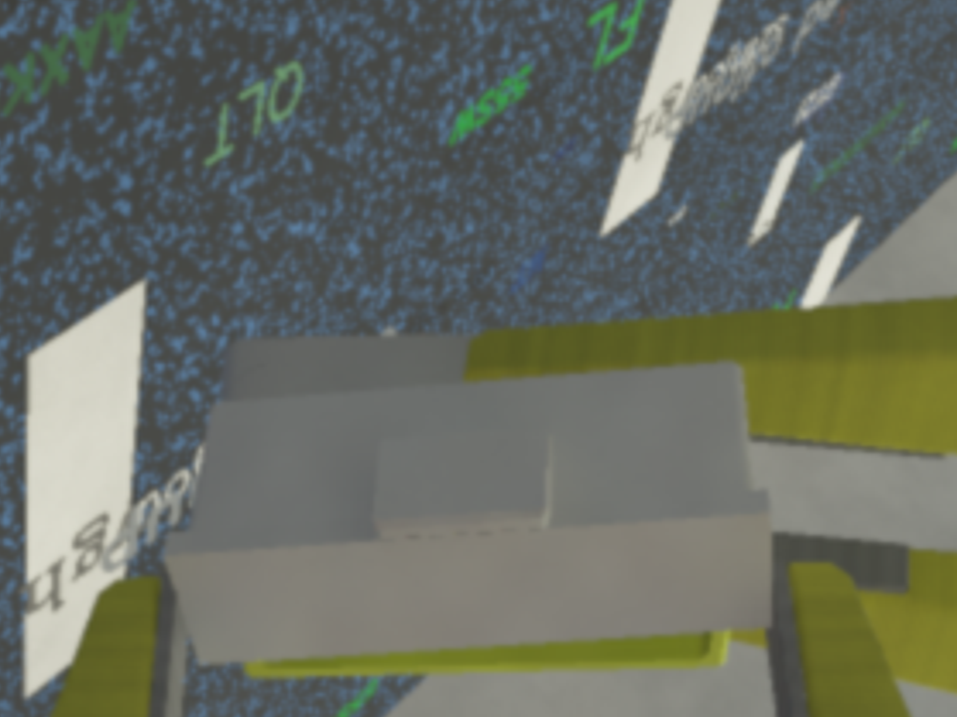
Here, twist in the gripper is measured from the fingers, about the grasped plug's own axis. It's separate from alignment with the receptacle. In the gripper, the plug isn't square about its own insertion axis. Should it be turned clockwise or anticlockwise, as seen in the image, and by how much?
clockwise, 6°
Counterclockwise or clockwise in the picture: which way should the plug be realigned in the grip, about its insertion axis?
clockwise
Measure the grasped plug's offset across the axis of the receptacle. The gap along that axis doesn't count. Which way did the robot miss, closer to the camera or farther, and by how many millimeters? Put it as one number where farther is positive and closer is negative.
-21.6 mm
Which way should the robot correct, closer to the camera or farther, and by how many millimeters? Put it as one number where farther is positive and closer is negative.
+21.6 mm
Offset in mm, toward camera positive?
21.6 mm
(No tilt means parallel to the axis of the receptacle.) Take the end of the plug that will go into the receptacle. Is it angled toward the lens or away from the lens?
Away from the lens
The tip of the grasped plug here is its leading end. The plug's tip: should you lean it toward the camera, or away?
toward
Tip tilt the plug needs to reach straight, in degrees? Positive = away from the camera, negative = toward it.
-7°
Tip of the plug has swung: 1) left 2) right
2
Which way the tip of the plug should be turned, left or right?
It should be turned to the left.
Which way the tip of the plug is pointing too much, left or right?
It points too much to the right.
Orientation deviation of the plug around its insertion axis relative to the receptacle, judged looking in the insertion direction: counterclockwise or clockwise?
counterclockwise
